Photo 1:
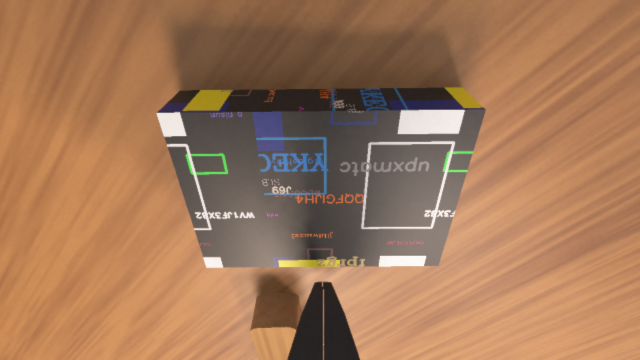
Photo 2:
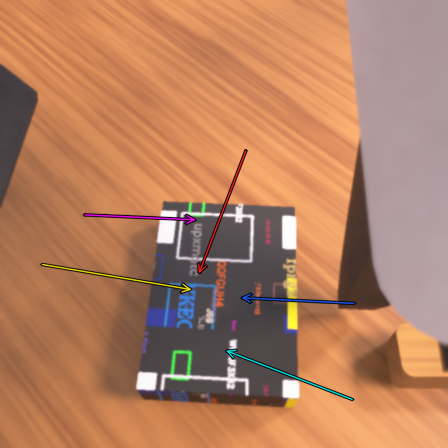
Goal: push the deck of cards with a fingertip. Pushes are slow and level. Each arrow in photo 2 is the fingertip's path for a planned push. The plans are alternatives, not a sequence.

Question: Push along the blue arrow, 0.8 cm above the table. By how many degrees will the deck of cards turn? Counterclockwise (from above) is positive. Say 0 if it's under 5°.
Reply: 0

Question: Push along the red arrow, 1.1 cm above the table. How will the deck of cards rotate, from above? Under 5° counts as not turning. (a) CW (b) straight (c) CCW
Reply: c

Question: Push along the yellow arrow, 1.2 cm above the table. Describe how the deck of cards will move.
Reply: It slides along with almost no turn.
